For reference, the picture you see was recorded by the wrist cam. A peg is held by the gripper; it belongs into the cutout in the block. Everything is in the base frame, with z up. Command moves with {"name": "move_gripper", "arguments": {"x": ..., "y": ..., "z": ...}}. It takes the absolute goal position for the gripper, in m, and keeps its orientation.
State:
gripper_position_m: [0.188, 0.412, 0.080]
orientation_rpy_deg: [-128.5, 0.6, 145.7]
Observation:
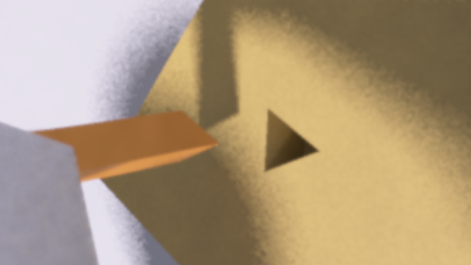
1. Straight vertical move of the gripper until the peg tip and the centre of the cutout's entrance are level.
{"name": "move_gripper", "arguments": {"x": 0.188, "y": 0.412, "z": 0.073}}
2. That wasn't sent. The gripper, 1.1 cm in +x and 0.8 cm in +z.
{"name": "move_gripper", "arguments": {"x": 0.199, "y": 0.412, "z": 0.088}}
